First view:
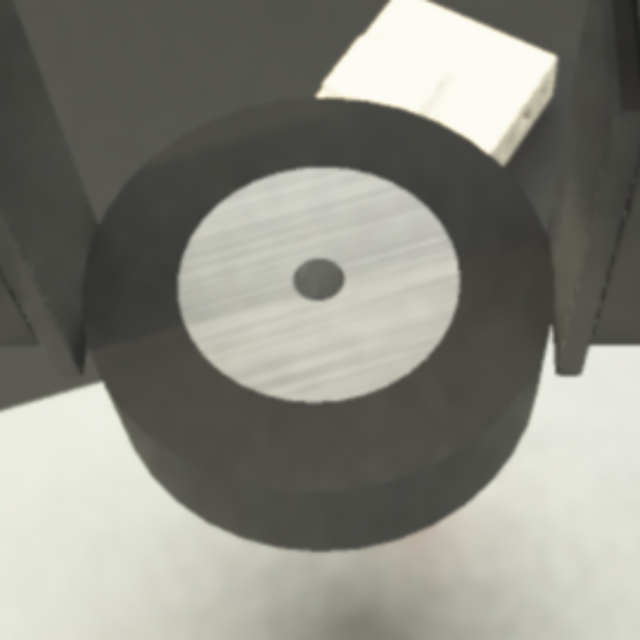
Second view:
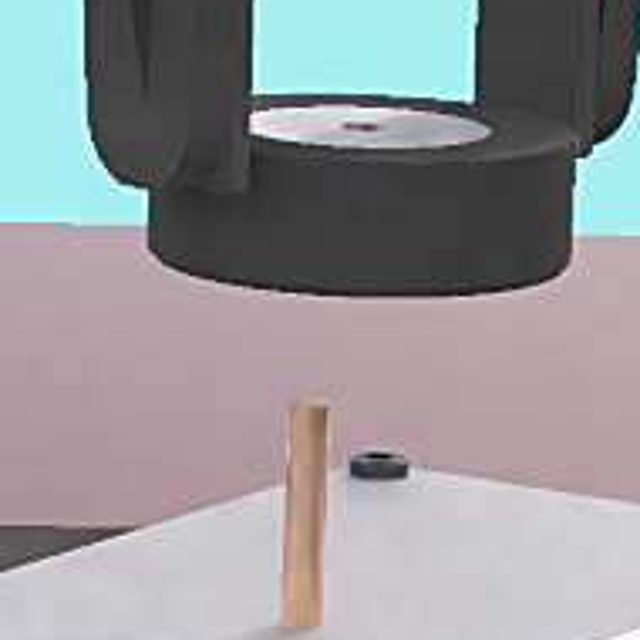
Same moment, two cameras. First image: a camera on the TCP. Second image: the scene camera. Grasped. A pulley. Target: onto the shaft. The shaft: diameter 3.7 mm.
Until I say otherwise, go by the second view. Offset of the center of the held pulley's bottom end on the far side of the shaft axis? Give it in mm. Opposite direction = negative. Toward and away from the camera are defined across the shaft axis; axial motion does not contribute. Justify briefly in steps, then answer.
The second view: leading end at (358, 260), shaft at (309, 401)
The first view: leading end at (328, 361), shaft at (427, 379)
Let g be the gap along the axis, d the offset away from the second view's camera, and s the offset to the right in the second view
s ≈ 3.7 mm
In the second view it looks 12.6 mm out along the axis: 0.98 g + 0.2 d = 12.6
In the first view it looks 1.3 mm out along the axis: 0.53 g - 0.67 d + 0.53 s = 1.3
Solving: g = 10.9 mm, d = 9.6 mm
Answer: +9.6
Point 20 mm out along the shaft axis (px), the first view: (432, 251)
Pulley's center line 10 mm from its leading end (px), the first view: (320, 293)
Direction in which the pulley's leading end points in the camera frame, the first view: [0.00, 0.37, 0.93]
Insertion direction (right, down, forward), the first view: [0.00, 0.37, 0.93]
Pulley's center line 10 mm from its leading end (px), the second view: (362, 148)
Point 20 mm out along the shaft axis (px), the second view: (318, 174)
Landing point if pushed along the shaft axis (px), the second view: (353, 381)
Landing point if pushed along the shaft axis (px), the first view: (335, 423)
